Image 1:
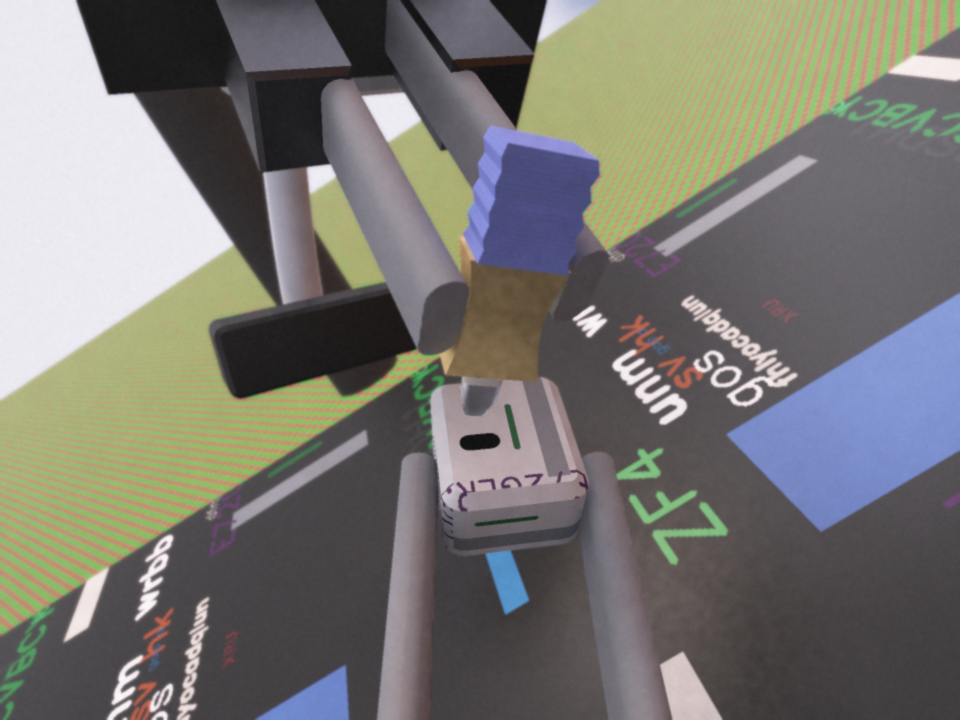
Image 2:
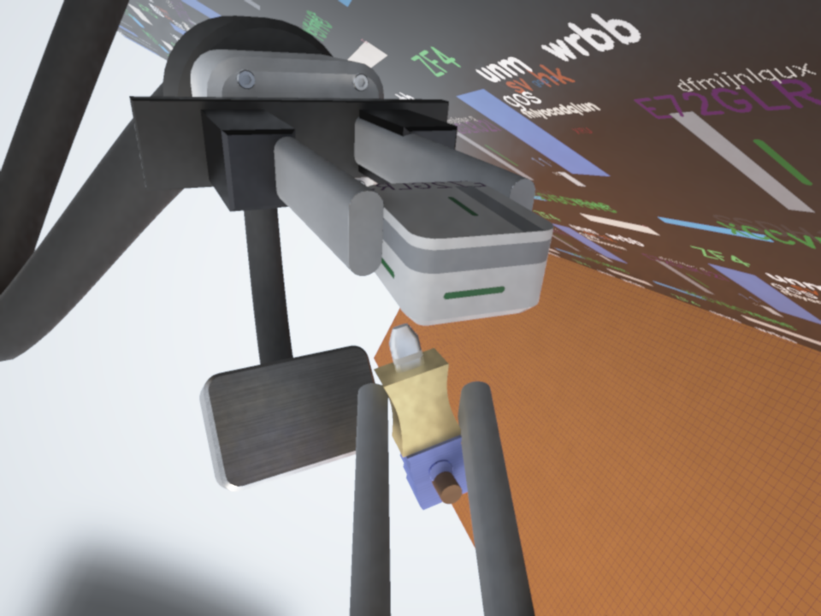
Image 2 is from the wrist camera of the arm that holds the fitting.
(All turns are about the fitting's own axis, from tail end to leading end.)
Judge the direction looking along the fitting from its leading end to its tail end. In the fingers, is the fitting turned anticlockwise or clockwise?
anticlockwise
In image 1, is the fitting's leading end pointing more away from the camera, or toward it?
away
